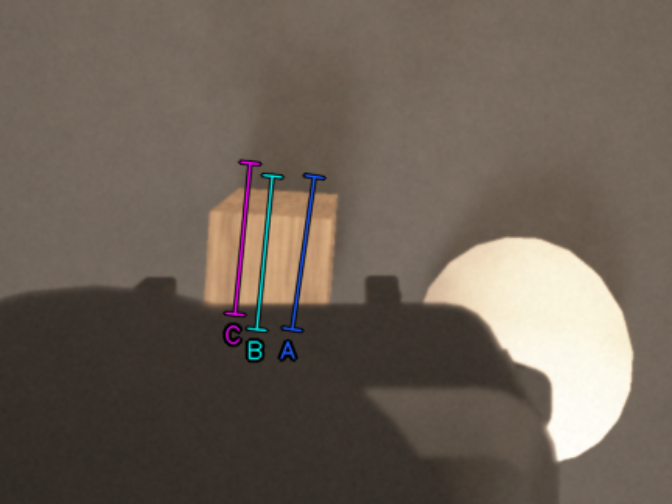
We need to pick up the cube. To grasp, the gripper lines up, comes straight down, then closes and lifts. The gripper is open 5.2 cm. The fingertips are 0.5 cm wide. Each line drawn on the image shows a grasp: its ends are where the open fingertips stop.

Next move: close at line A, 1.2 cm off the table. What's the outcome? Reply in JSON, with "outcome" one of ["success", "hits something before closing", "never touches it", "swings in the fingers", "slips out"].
{"outcome": "success"}
